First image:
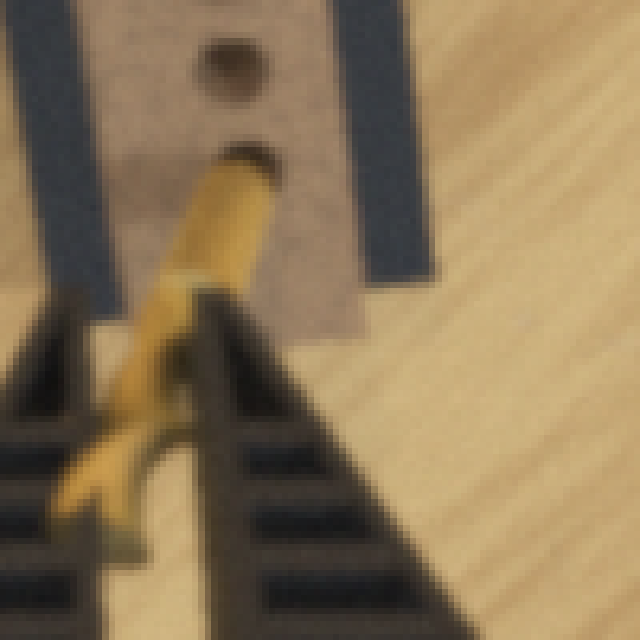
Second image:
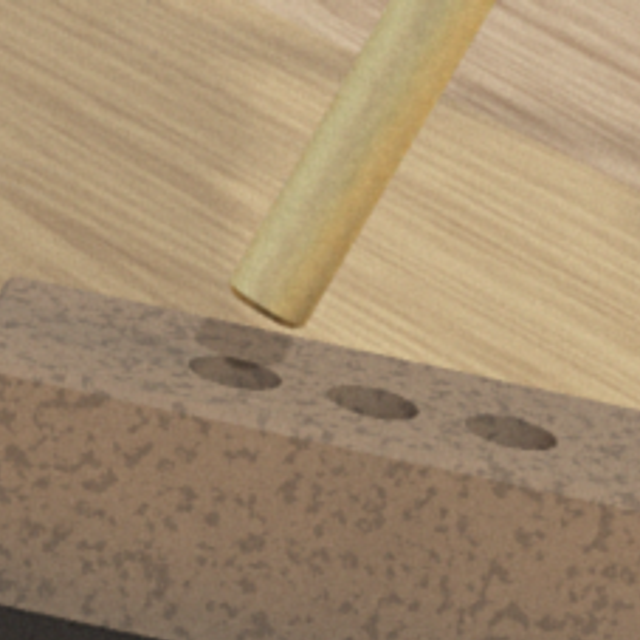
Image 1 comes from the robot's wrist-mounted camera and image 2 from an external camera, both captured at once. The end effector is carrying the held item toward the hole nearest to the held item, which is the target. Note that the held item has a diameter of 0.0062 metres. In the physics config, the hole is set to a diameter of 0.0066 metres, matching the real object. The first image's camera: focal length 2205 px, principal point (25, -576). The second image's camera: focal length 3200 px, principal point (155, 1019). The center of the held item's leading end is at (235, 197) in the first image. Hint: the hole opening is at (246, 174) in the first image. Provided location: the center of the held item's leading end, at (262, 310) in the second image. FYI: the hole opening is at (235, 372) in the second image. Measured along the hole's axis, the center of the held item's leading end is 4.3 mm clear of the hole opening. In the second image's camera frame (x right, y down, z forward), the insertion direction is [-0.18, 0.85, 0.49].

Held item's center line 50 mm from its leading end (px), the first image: (131, 458)
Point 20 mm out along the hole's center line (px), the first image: (271, 333)
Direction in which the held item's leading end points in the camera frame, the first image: [0.22, 0.03, 0.98]
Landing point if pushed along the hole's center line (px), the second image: (250, 370)
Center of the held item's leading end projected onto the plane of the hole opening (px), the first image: (230, 166)

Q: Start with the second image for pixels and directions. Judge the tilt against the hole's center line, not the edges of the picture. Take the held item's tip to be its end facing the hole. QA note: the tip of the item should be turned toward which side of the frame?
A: Right

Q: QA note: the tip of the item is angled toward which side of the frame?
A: Left

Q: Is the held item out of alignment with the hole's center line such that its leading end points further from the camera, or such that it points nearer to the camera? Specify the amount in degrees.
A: Nearer, 10°
